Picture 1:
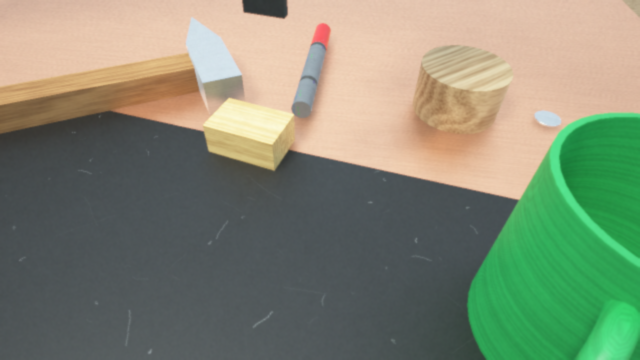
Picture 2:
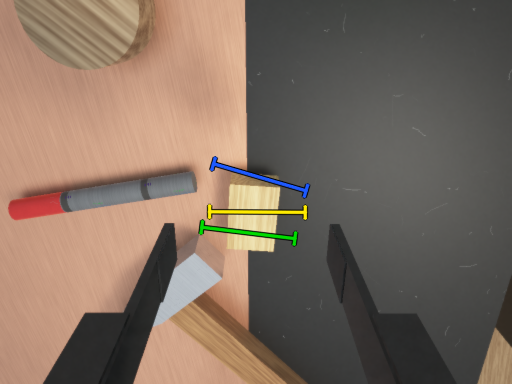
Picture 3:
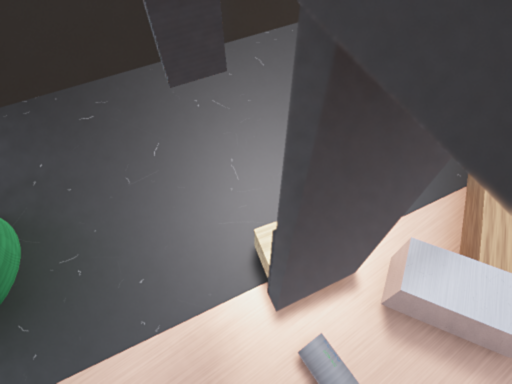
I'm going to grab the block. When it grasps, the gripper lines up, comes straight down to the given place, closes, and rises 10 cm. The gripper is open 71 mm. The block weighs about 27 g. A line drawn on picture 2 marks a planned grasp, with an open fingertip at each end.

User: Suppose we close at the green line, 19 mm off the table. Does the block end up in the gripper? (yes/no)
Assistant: yes
